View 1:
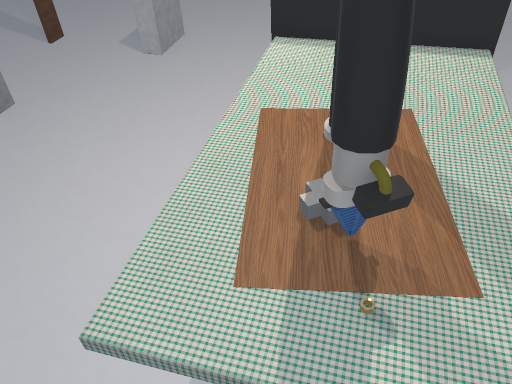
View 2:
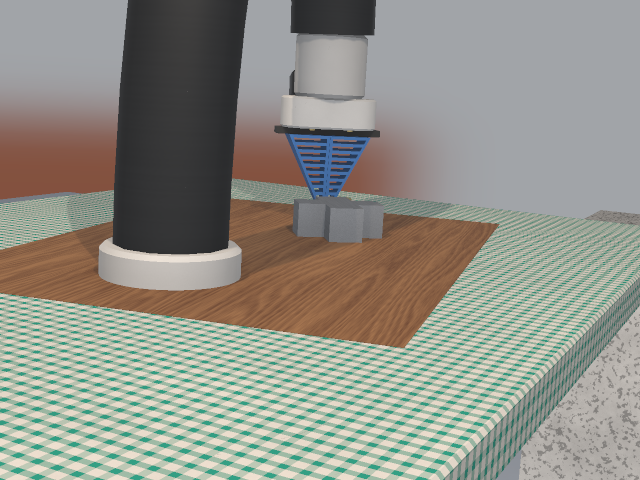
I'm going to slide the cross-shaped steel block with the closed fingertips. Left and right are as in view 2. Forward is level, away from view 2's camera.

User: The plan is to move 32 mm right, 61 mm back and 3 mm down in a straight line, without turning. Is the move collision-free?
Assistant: No.
